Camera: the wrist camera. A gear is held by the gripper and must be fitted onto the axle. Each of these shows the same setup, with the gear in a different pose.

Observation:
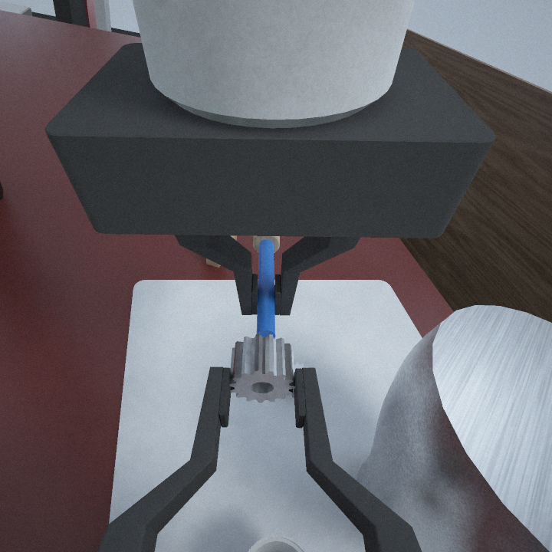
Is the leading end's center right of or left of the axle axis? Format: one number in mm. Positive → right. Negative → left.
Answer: -1.2
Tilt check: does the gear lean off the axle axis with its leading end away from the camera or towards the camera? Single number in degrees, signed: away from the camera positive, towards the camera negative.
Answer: -1
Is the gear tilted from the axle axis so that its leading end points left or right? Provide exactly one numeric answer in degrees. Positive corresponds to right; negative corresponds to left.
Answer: 0

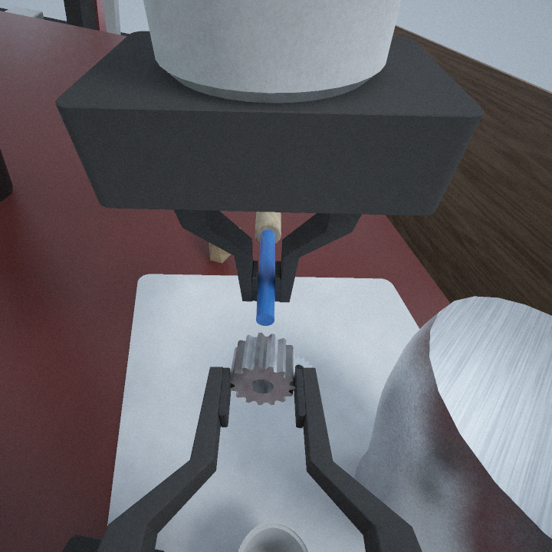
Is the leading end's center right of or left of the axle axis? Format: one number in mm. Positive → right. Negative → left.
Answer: +0.2
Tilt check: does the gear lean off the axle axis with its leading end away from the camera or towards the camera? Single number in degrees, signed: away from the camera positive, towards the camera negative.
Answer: +5
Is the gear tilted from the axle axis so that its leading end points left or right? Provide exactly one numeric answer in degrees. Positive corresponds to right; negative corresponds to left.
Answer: +3

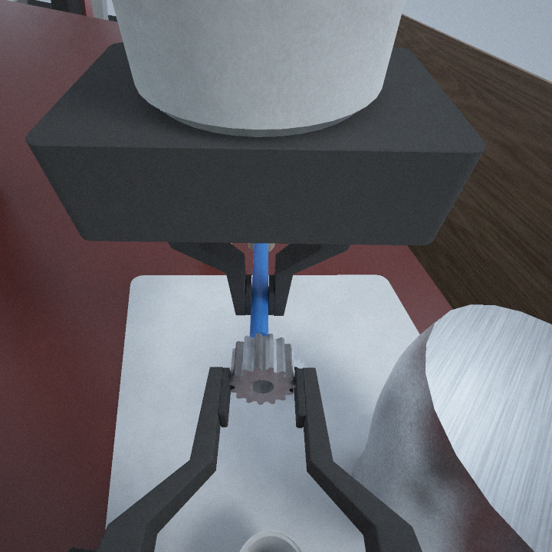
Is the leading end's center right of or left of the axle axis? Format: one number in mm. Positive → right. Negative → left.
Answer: +1.6
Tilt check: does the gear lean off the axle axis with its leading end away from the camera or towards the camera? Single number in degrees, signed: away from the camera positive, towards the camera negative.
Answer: +6
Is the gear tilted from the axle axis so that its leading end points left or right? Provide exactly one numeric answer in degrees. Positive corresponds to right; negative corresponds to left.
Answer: 0

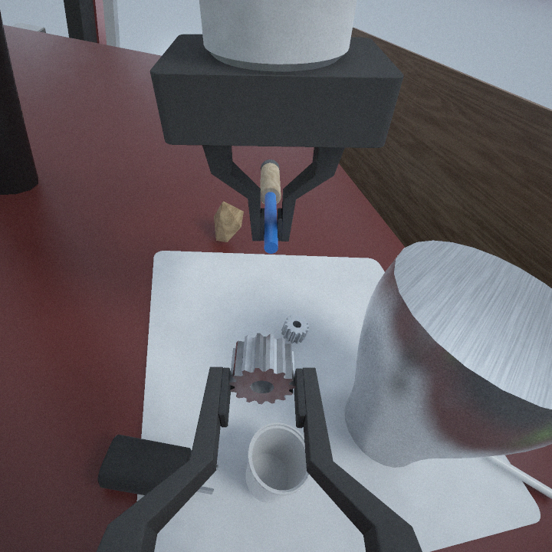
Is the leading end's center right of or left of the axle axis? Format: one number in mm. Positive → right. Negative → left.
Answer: -3.5
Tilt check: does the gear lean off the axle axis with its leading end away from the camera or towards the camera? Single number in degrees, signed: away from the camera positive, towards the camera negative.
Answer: 0
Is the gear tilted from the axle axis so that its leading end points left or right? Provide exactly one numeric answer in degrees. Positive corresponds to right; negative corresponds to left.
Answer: +1

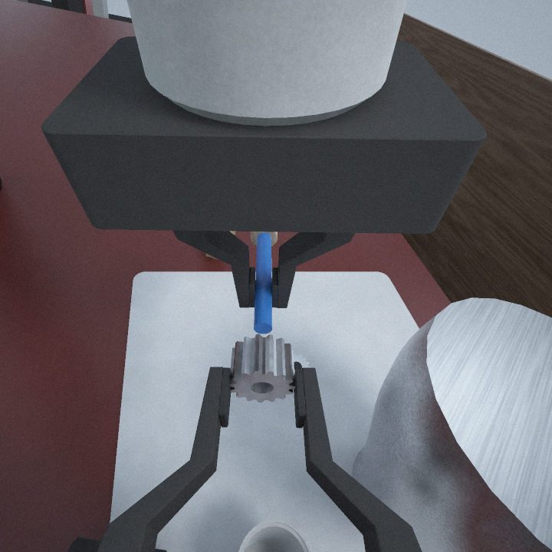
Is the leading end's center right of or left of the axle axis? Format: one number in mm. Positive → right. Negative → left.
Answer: 0.0
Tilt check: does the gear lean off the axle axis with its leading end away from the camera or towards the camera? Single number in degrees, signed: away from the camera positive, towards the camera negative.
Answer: 0
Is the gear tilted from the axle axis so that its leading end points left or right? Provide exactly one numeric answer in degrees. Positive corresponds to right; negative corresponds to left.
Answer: 0

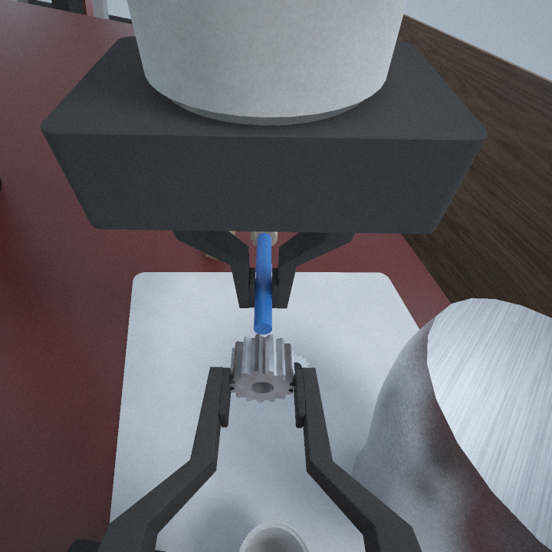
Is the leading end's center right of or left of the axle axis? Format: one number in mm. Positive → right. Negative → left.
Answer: 0.0
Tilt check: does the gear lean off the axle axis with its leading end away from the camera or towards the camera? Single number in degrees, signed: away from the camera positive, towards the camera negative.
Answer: 0
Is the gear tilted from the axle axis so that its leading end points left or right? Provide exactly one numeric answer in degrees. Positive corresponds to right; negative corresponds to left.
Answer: 0

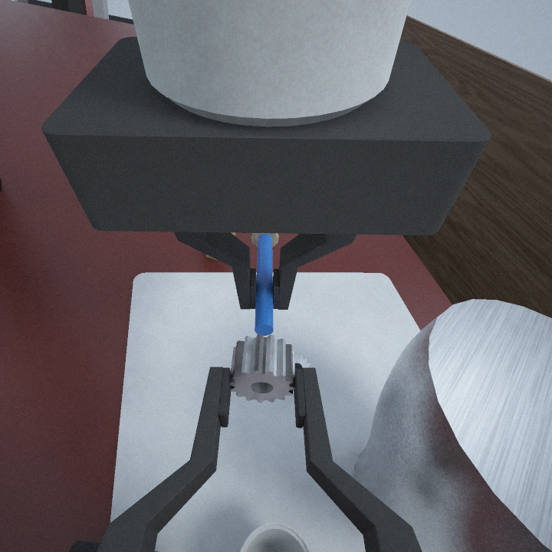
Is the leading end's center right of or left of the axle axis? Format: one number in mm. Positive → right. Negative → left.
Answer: 0.0
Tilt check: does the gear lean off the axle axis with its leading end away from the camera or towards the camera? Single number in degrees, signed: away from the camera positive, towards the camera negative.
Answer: 0
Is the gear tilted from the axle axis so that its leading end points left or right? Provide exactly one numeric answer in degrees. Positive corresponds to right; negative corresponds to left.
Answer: +2

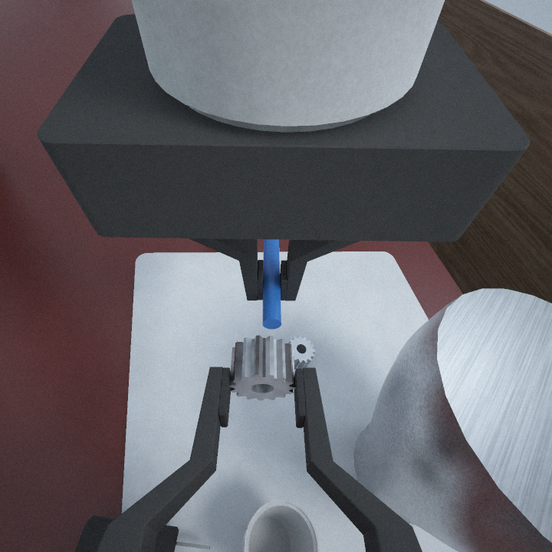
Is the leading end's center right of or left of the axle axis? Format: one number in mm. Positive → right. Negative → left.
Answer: -3.5
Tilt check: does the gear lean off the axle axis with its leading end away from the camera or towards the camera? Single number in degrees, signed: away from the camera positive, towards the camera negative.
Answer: 0
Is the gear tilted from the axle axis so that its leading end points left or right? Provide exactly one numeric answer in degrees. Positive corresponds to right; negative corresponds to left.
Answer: 0
